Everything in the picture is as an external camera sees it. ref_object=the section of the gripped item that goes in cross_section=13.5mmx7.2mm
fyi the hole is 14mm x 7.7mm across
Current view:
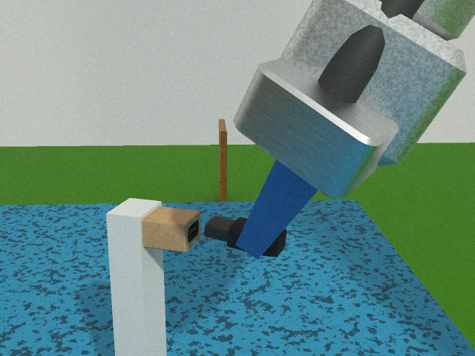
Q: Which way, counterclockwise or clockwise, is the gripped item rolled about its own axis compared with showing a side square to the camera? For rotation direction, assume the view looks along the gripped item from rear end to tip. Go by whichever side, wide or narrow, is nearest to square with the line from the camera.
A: Counterclockwise
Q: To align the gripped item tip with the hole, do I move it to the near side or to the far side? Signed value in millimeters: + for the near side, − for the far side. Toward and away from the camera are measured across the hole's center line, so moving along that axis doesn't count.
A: 0.8
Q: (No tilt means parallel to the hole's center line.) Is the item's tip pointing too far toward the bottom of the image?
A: No
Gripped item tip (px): x=209, y=225
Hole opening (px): x=193, y=231
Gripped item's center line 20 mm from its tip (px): x=249, y=235
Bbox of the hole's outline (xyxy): [187, 220, 198, 242]
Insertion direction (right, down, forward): [-0.96, -0.09, 0.27]
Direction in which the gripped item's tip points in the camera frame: [-0.94, -0.20, 0.29]
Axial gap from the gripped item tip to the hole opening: 7.6 mm
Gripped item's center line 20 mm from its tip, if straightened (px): x=250, y=230
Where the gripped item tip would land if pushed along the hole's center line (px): x=194, y=224
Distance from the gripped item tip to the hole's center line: 3.5 mm
